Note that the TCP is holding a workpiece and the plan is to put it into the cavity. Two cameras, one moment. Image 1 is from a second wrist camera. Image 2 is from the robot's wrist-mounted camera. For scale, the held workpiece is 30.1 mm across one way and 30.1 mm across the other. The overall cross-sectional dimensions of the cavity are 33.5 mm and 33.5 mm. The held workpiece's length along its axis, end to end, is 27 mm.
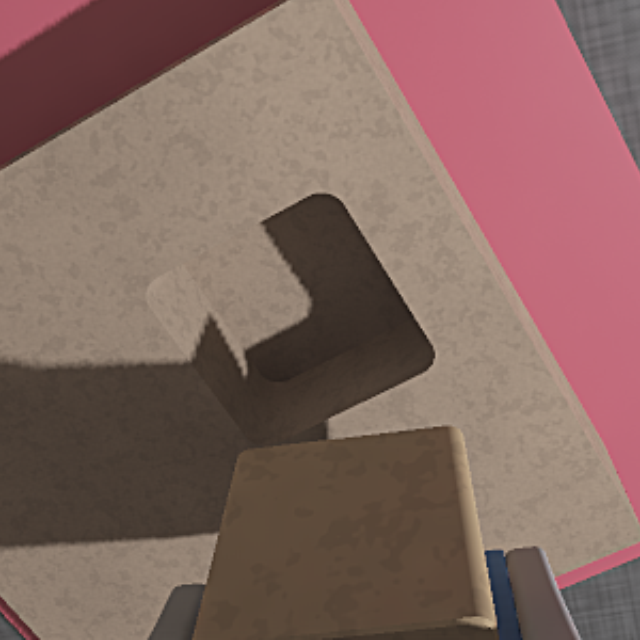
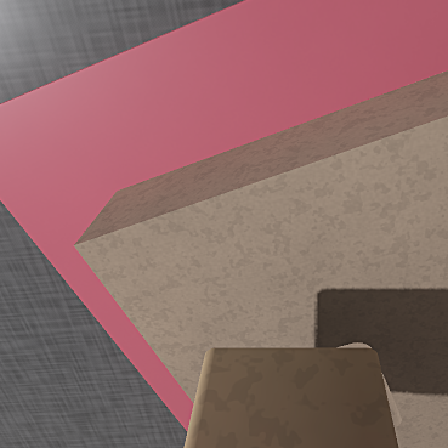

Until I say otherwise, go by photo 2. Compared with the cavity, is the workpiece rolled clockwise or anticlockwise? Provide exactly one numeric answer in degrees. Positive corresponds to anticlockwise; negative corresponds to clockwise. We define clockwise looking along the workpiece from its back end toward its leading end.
-21
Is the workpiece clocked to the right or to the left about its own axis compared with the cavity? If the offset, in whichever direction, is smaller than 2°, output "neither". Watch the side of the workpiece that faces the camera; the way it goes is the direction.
right
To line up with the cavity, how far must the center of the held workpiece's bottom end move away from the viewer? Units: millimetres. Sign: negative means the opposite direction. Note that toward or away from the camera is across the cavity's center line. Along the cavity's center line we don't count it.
23.1
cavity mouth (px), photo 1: (292,326)
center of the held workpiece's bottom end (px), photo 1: (364,526)
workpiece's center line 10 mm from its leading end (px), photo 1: (363,593)
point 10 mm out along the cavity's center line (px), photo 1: (283,367)
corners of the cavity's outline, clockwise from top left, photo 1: (136,289), (331,183), (443,363), (257,452)
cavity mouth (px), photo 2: (322,401)
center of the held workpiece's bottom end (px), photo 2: (291,402)
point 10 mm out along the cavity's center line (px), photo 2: (325,445)
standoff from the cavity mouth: 15.3 mm
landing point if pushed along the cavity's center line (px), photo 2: (291,335)
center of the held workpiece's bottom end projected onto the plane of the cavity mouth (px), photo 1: (365,446)
